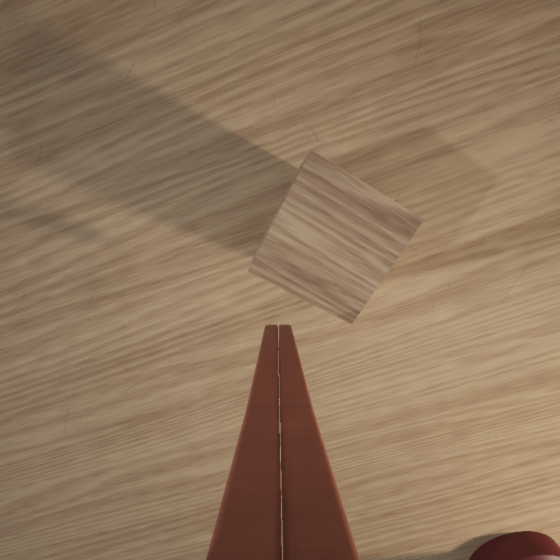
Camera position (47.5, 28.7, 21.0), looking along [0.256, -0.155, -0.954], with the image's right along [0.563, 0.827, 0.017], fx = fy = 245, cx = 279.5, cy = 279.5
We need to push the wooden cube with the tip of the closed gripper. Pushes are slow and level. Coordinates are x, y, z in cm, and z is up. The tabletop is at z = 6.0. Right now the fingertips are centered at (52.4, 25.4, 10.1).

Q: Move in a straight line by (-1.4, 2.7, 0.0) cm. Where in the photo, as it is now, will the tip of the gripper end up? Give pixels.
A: (308, 276)

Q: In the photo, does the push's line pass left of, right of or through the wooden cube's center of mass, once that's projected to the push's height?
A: Through it

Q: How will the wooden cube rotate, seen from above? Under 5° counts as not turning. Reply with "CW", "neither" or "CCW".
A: neither

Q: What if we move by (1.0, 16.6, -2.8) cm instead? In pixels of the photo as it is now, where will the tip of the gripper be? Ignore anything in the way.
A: (559, 149)
